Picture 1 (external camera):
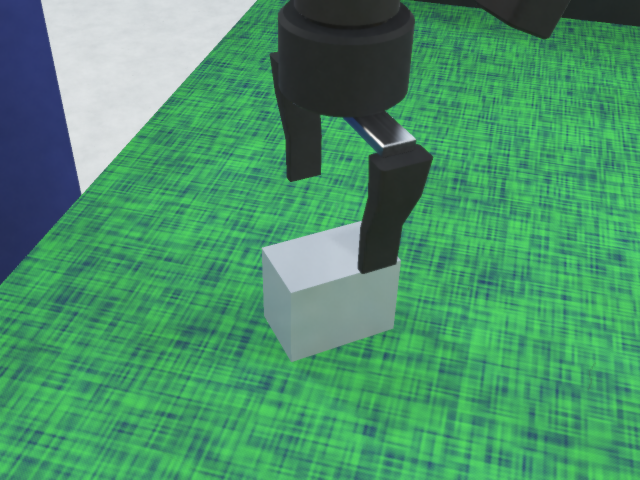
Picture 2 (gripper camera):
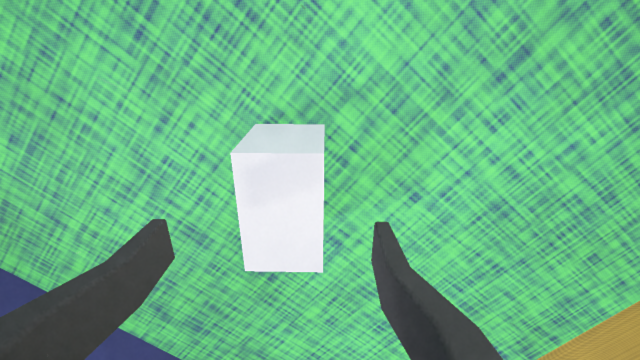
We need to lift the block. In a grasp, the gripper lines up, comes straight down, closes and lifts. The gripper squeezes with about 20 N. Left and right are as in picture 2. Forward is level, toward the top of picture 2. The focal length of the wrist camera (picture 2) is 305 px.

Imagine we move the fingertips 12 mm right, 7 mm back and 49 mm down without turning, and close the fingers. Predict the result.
It's held firmly, and lifts cleanly.

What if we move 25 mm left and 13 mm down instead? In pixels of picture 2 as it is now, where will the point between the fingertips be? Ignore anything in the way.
(218, 222)

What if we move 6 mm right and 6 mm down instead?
(287, 232)
